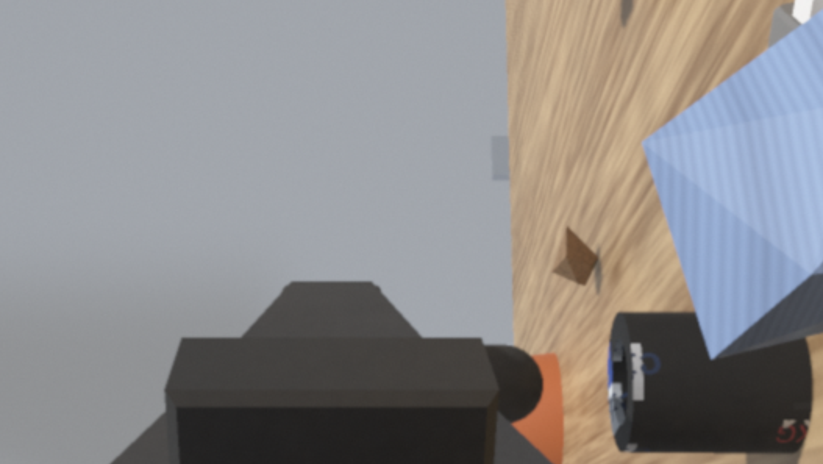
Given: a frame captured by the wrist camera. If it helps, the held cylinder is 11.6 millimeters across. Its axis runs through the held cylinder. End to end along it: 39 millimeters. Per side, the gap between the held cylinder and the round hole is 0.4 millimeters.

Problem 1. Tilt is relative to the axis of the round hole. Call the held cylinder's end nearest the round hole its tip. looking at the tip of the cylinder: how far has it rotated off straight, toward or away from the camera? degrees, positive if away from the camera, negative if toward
+5°
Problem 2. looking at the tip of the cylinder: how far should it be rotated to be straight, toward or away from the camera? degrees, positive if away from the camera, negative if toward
-5°
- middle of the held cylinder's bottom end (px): (542, 384)
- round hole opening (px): (619, 381)
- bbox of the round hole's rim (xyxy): [612, 339, 627, 424]
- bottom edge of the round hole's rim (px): (620, 424)
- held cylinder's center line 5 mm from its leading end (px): (507, 384)
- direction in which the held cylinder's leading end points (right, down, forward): [1.00, 0.00, 0.00]
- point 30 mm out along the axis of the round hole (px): (412, 381)
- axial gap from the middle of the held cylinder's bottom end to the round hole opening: 11.1 mm
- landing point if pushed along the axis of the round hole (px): (620, 384)
